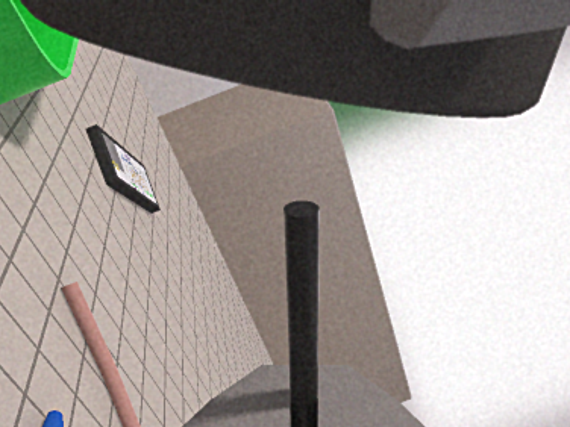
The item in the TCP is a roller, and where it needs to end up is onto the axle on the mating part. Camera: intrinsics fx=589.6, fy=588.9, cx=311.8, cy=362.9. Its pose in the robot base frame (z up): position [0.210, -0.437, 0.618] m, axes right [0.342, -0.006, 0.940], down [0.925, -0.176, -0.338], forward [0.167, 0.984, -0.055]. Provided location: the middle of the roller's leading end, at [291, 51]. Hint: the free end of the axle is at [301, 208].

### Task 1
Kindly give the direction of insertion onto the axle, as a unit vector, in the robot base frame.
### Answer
[0.80, 0.52, -0.29]
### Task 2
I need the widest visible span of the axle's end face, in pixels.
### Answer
36 px
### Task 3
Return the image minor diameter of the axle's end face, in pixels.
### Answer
17 px
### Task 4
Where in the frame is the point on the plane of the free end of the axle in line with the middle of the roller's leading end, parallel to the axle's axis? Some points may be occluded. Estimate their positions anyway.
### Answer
[294, 215]
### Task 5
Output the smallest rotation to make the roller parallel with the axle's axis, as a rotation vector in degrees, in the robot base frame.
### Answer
[8, -9, 5]
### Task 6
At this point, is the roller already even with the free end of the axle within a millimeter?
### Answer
No
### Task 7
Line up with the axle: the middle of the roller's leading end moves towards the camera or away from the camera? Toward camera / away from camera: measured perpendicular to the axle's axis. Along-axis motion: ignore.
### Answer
Away
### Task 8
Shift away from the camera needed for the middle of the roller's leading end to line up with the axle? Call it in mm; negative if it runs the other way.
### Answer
2
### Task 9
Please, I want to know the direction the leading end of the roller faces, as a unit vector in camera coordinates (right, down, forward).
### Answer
[-0.18, 0.82, 0.55]
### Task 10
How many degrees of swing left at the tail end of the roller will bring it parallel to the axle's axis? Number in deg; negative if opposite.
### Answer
10.5
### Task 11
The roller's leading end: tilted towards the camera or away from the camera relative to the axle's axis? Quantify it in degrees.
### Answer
Towards, 7.5°
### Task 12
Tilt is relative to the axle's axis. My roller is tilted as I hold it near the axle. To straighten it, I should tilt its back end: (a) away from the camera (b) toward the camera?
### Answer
b
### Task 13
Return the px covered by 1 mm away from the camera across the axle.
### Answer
4.1
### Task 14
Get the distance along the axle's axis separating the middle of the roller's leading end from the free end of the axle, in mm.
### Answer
17 mm
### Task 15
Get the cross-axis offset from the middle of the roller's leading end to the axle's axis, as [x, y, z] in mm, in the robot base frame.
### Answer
[-0.6, 1.4, 1.0]
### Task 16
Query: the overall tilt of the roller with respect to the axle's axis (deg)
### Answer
12.9°
